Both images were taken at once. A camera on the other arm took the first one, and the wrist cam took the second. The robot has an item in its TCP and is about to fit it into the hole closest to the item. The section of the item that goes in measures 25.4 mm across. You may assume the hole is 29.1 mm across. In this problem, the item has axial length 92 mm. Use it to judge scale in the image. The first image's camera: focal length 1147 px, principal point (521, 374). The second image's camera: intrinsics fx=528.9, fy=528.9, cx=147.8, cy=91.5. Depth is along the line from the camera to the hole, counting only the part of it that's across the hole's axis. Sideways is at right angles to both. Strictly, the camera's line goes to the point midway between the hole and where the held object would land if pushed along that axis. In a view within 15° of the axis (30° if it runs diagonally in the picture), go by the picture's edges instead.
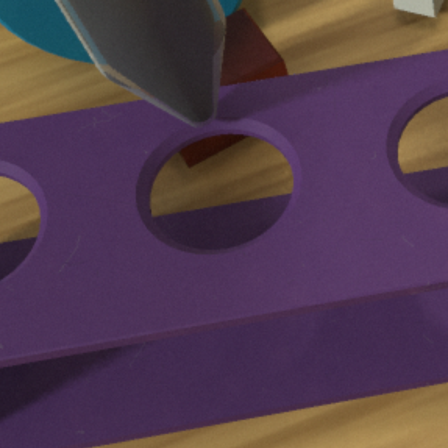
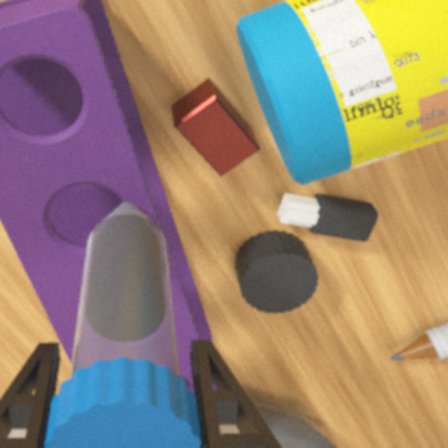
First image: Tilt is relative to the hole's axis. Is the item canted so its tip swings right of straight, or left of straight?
Right
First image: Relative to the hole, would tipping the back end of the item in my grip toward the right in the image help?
Yes
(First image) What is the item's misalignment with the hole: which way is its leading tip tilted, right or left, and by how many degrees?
Right, 3.5 degrees
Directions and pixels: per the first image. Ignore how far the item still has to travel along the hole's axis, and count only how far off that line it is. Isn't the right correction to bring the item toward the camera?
Yes
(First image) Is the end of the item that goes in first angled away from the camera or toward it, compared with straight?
toward
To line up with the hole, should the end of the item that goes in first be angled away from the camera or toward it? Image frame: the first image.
away
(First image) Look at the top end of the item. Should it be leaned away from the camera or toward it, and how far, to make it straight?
Toward the camera, 2.4 degrees
